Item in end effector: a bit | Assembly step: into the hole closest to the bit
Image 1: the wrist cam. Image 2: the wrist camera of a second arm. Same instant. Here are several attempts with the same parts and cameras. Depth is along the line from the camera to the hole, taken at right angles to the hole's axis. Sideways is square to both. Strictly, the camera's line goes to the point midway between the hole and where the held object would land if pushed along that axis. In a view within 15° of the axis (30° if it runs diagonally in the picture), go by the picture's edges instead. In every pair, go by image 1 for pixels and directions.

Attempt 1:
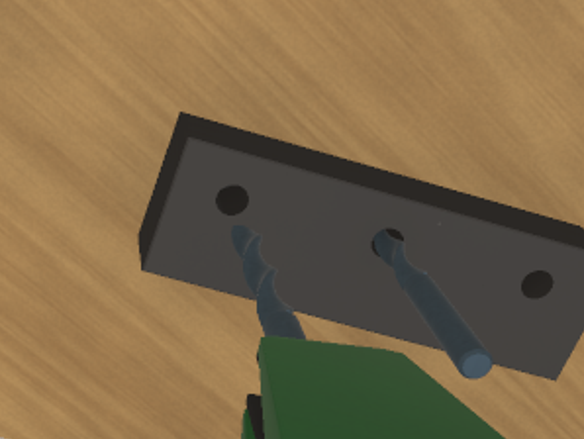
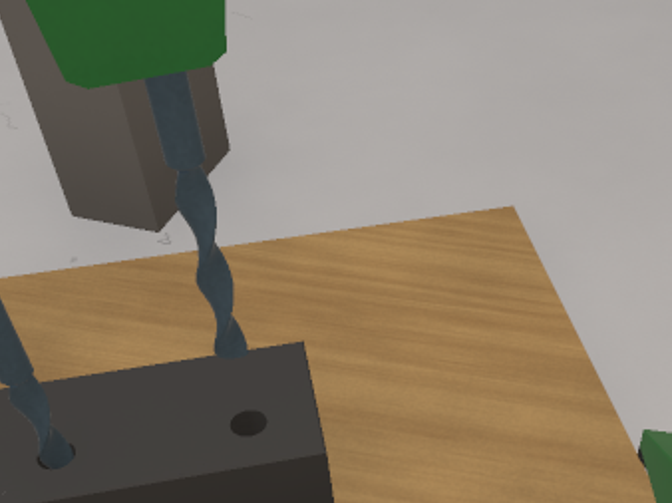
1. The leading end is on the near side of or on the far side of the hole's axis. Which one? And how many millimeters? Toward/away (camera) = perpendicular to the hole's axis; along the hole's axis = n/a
0.0 mm
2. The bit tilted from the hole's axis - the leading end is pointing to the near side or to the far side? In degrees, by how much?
0°
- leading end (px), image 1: [245, 233]
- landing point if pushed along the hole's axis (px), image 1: [232, 200]

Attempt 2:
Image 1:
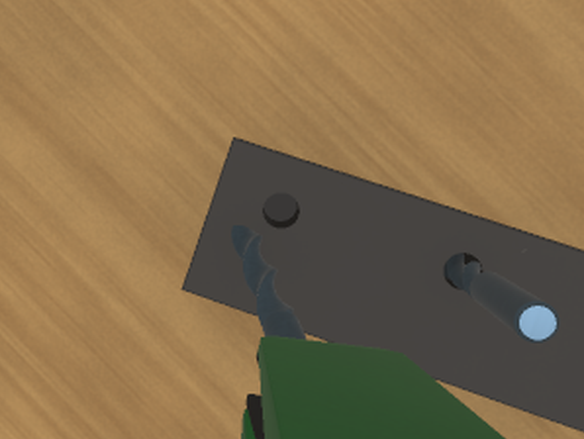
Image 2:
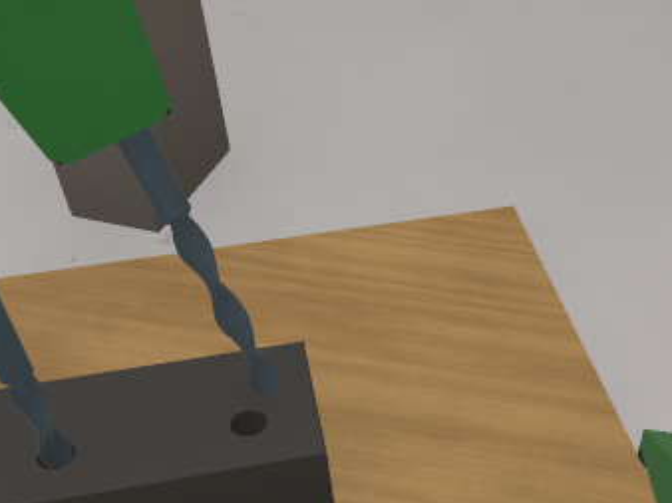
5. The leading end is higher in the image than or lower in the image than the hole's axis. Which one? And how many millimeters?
lower, 3.8 mm
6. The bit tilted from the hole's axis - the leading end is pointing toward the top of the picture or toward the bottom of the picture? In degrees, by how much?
up, 18°
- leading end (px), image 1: [245, 233]
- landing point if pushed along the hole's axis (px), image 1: [245, 232]
